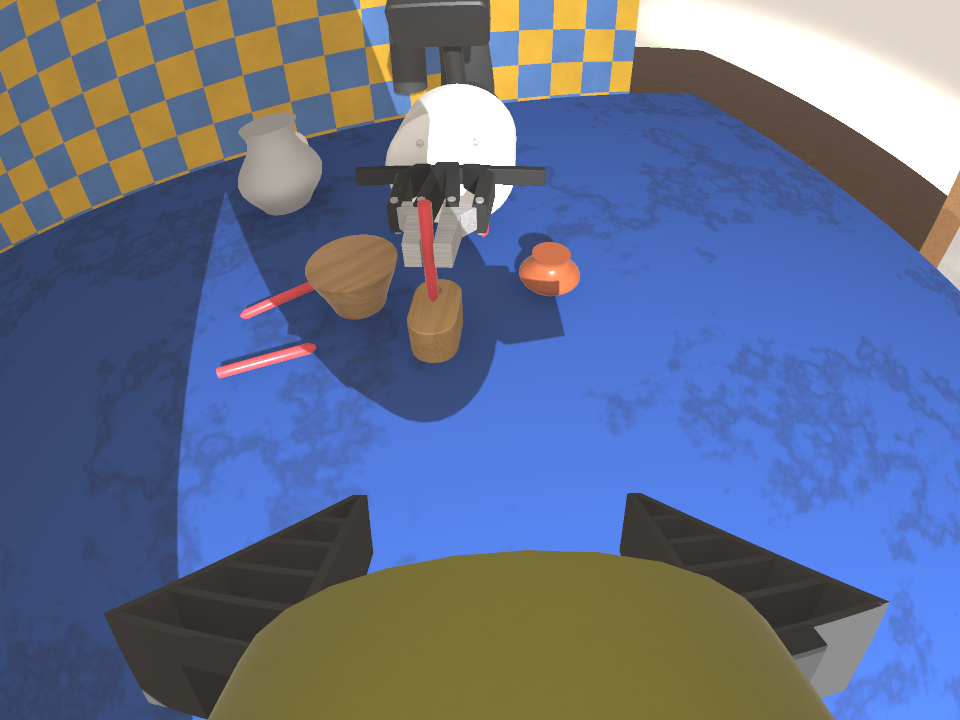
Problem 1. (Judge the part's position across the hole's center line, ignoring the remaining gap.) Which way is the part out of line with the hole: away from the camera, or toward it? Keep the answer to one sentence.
It is out of line toward the camera.
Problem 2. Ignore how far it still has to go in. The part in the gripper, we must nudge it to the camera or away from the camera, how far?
Away from the camera, 9.9 mm.
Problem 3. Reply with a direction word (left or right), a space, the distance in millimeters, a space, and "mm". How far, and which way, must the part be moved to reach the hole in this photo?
right 0.9 mm
